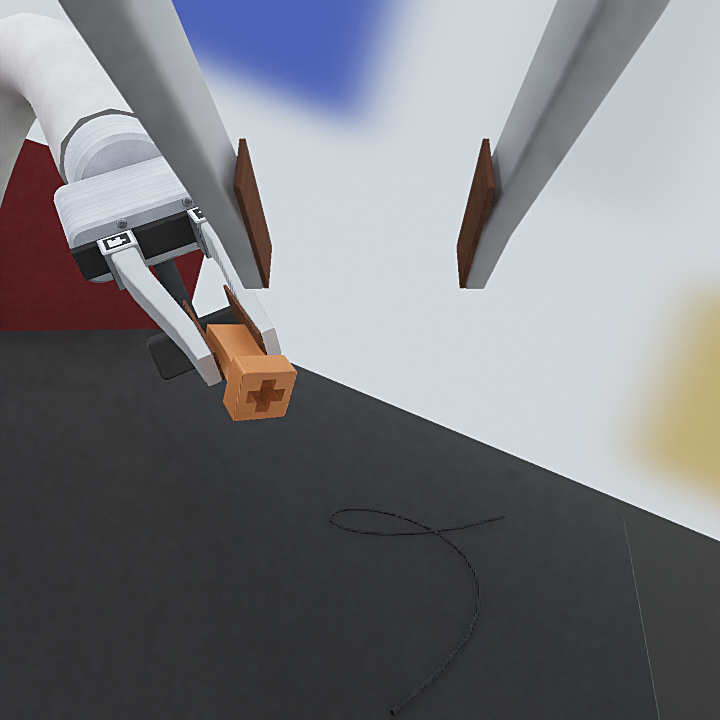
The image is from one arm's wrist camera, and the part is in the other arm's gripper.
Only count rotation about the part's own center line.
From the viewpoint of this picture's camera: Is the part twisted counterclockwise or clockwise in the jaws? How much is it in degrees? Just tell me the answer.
Clockwise, 26°
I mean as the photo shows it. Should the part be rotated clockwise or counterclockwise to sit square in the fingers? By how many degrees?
Counterclockwise, 26°
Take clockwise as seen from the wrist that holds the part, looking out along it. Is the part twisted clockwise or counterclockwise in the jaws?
Counterclockwise
